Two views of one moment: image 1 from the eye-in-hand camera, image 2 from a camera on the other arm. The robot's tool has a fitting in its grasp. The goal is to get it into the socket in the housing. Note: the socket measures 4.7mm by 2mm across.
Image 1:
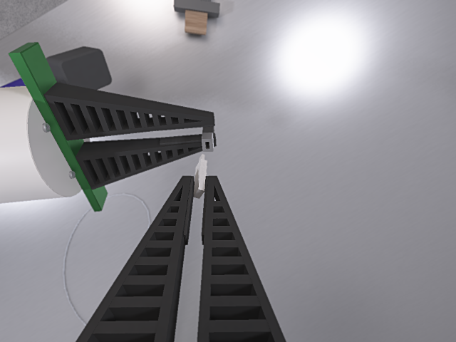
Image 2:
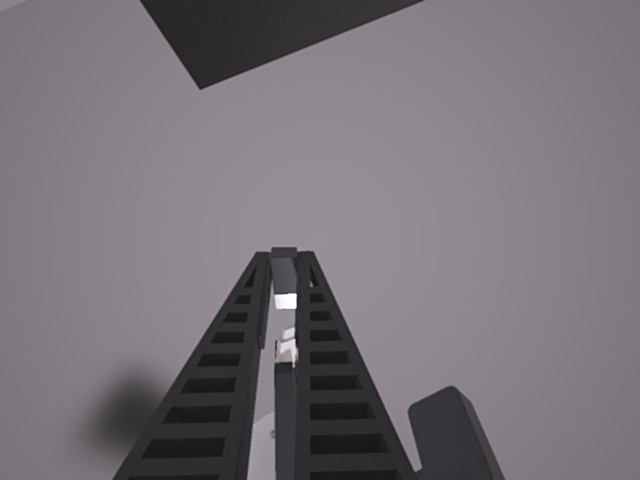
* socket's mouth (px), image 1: [207, 145]
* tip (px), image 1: [201, 156]
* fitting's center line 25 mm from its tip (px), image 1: [199, 192]
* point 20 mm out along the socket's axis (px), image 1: [205, 166]
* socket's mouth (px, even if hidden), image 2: [287, 302]
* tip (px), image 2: [289, 327]
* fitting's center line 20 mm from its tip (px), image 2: [285, 360]
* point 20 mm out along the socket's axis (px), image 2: [290, 337]
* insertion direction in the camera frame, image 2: [0.00, -0.83, -0.56]
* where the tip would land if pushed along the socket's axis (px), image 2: [287, 307]
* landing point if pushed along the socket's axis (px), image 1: [203, 145]
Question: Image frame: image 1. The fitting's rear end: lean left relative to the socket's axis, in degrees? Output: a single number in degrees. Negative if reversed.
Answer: -1
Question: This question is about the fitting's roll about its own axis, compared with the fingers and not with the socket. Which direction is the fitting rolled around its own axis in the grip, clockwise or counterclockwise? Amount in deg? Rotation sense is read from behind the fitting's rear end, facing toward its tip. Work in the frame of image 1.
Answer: Can't tell exactly from this view: probably between 48 degrees clockwise and 19 degrees clockwise. A closer look or another angle would help.
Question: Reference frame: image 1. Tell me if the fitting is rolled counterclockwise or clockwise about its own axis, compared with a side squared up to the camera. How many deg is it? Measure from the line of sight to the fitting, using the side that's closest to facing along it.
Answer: Can't tell exactly from this view: probably between 37 degrees clockwise and 1 degree counterclockwise. I'd look again from closer, or from another side.
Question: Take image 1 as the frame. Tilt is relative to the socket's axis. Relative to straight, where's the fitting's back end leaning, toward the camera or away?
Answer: It's leaning away from the camera.
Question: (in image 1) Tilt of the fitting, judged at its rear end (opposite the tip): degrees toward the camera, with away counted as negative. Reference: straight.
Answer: -8°
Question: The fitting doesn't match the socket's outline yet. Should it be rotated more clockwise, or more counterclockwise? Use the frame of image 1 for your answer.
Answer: It should be rotated more counterclockwise.
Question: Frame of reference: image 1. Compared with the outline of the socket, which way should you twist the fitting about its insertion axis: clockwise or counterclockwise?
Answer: Twist it counterclockwise.
